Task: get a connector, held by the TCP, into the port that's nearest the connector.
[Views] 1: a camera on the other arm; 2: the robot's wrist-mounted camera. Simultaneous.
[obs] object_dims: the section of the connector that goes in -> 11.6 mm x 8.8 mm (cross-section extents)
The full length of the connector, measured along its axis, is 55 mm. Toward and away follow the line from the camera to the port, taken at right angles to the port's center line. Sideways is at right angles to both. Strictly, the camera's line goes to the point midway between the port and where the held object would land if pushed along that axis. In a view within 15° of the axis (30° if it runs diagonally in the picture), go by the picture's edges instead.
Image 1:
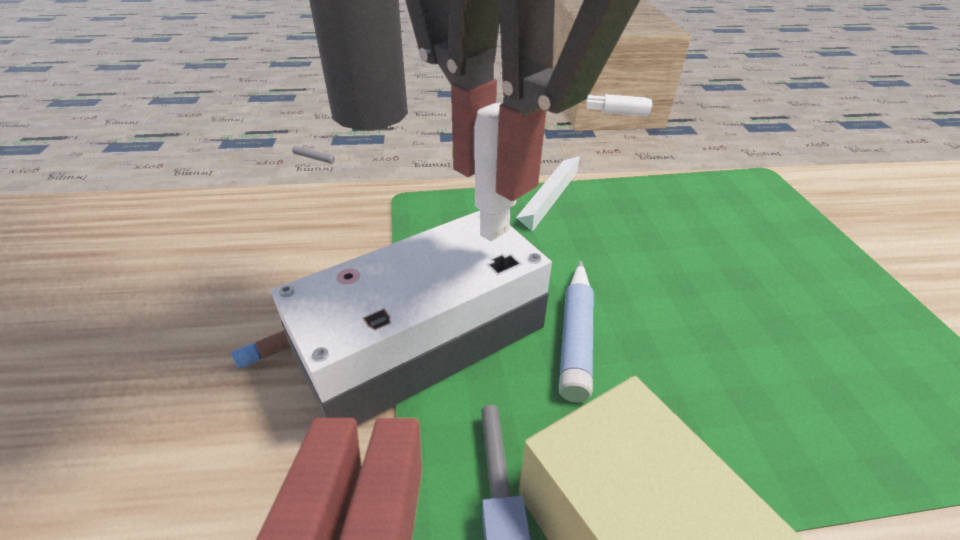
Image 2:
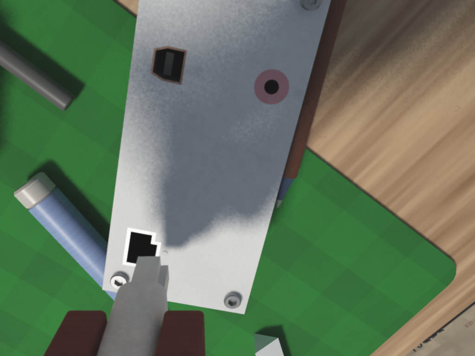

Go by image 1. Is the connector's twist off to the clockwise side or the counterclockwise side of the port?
counterclockwise
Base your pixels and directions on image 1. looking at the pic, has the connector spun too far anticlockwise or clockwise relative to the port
anticlockwise
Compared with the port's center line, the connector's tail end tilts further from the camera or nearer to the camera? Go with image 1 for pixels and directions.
further
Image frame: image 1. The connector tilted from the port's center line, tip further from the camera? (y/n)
no
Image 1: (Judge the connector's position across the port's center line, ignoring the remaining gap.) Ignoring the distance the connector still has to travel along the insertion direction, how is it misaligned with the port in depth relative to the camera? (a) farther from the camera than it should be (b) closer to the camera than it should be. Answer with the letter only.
a
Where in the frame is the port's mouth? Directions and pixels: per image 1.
[504, 264]
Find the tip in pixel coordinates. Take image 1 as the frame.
[494, 233]
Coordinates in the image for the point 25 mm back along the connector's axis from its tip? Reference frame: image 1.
[495, 183]
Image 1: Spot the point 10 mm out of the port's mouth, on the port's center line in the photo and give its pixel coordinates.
[505, 247]
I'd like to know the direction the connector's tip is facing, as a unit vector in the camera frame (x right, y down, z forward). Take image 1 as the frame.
[0.00, 0.77, 0.64]
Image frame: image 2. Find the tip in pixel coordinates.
[150, 271]
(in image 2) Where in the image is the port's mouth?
[139, 248]
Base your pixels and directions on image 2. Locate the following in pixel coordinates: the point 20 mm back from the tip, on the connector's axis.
[140, 316]
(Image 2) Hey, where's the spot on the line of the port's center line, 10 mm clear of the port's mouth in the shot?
[132, 265]
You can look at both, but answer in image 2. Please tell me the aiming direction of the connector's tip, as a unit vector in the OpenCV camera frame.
[-0.05, -0.39, 0.92]
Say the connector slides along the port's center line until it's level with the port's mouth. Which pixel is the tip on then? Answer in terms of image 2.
[157, 248]
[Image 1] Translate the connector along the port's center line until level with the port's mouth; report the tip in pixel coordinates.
[493, 258]
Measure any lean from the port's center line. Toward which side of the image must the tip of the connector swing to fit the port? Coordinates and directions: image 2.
Right
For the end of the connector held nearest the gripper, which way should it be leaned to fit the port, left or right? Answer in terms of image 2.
left
